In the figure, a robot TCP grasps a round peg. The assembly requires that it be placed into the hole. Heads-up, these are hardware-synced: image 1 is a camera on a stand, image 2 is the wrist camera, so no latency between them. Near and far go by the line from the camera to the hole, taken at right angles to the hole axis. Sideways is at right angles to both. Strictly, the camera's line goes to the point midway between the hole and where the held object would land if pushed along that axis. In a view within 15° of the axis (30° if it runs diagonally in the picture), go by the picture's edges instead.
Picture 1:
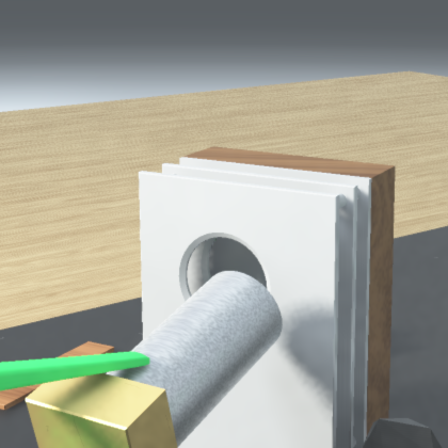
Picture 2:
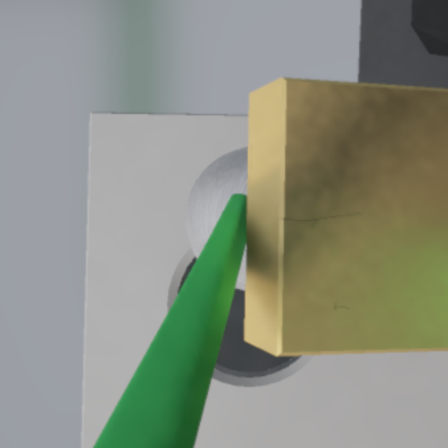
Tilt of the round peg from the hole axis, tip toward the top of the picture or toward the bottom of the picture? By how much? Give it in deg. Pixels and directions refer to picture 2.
Up, 4°

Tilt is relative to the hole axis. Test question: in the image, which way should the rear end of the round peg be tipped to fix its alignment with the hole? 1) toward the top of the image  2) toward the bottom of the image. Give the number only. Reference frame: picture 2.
1

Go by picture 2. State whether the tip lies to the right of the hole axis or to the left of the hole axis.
Right

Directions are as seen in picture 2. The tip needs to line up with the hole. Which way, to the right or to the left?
Left

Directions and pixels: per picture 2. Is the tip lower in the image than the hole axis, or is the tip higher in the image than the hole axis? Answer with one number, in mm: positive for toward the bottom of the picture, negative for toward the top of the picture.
-18.2
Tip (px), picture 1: [246, 307]
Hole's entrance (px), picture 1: [223, 283]
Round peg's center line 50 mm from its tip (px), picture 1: [159, 393]
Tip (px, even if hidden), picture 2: [254, 218]
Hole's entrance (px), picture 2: [250, 303]
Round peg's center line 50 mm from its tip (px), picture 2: [328, 218]
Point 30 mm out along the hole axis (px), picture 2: [248, 305]
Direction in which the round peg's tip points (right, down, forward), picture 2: [-0.34, 0.01, 0.94]
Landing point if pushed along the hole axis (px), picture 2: [255, 224]
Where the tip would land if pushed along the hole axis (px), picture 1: [268, 293]

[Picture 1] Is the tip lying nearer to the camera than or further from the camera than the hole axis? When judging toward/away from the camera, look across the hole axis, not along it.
Nearer

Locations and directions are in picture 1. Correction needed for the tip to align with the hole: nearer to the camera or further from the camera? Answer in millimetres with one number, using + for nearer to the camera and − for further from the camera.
-14.5
